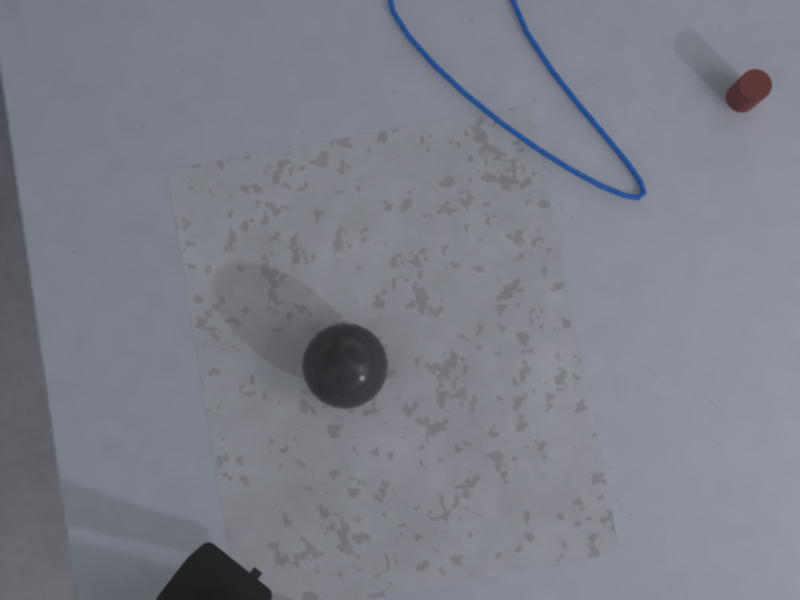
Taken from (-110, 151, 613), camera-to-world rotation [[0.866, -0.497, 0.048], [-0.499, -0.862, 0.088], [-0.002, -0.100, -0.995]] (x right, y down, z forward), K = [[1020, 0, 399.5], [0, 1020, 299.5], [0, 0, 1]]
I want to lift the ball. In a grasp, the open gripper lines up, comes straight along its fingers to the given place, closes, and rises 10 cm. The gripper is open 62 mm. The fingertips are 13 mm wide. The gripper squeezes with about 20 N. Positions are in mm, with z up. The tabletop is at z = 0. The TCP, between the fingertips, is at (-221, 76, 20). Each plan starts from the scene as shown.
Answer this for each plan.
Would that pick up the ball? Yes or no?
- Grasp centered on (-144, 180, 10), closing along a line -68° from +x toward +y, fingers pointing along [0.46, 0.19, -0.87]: No
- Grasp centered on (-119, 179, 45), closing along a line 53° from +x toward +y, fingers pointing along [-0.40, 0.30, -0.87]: No
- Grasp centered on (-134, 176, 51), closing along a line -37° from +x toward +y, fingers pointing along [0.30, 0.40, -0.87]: No
